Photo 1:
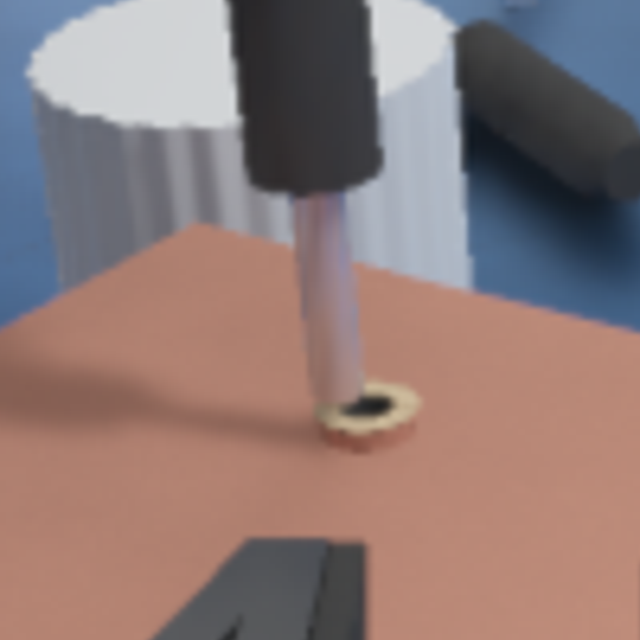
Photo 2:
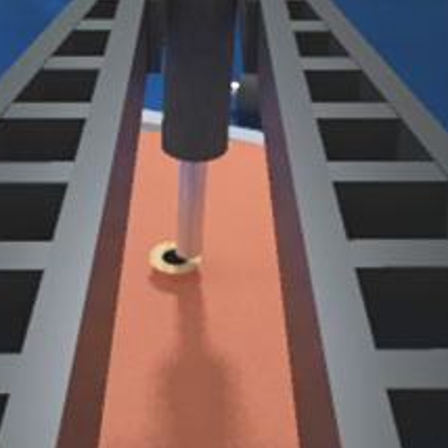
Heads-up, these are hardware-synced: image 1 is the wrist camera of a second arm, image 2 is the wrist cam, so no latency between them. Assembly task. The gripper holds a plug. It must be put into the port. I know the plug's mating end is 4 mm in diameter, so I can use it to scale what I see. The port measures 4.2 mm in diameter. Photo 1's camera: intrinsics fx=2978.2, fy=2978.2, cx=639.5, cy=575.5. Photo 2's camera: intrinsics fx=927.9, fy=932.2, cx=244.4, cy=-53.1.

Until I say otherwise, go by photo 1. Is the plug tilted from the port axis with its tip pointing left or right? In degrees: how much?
0 degrees
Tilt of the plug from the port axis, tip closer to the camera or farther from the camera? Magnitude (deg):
0 degrees
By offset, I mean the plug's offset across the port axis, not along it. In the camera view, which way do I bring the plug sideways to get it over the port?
To the right
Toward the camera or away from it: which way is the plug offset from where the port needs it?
Toward
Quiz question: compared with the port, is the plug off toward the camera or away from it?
Toward it
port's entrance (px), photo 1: (366, 406)
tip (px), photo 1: (338, 398)
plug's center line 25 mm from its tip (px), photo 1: (304, 74)
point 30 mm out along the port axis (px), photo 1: (328, 16)
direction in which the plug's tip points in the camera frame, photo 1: [0.04, 0.86, 0.51]
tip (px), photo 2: (188, 254)
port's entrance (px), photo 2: (175, 257)
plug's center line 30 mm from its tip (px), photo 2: (198, 68)
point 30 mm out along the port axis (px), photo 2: (184, 73)
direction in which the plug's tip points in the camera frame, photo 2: [-0.06, 0.96, 0.29]
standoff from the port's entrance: 1.4 mm
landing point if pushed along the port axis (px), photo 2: (188, 262)
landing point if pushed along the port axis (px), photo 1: (340, 415)
